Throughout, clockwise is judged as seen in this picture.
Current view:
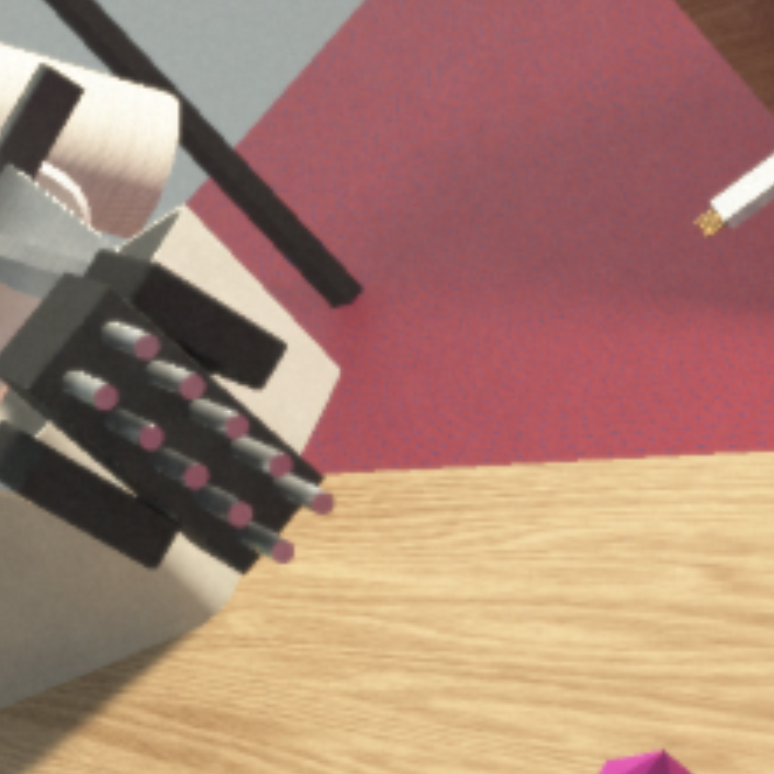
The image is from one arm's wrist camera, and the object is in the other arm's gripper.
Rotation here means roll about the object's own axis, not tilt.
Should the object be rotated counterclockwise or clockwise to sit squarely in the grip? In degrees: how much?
9.6° counterclockwise
